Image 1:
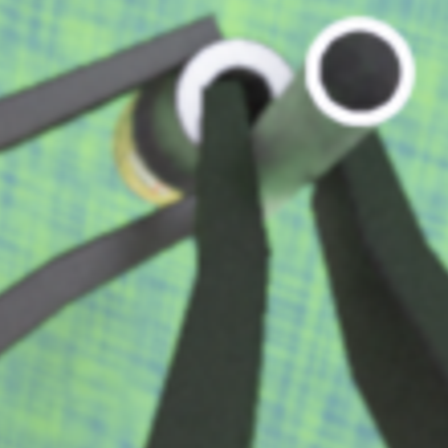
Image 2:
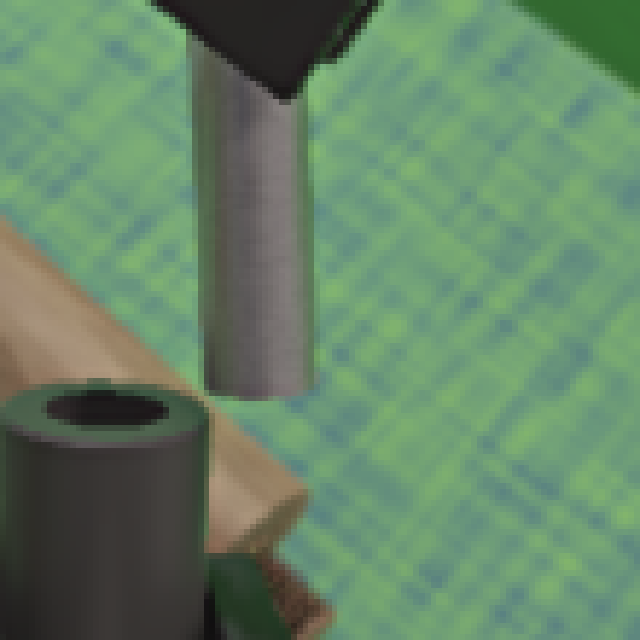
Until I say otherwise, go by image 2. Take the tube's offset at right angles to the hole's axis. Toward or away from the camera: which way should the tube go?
Away from the camera

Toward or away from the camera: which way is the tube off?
Toward the camera

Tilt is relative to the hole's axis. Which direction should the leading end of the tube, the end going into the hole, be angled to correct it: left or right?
left

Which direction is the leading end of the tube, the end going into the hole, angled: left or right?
right

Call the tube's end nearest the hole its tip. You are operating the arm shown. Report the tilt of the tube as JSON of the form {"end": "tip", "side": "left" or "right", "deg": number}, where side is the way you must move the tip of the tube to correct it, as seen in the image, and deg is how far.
{"end": "tip", "side": "left", "deg": 4}

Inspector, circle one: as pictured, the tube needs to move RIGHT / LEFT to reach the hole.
Left
